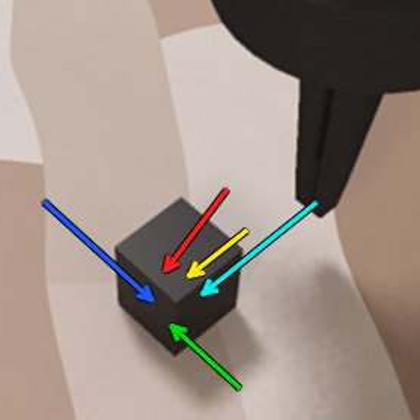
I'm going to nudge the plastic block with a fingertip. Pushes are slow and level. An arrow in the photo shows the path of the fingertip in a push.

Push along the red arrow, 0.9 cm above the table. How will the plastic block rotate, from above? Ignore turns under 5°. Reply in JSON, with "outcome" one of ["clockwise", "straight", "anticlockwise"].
{"outcome": "anticlockwise"}
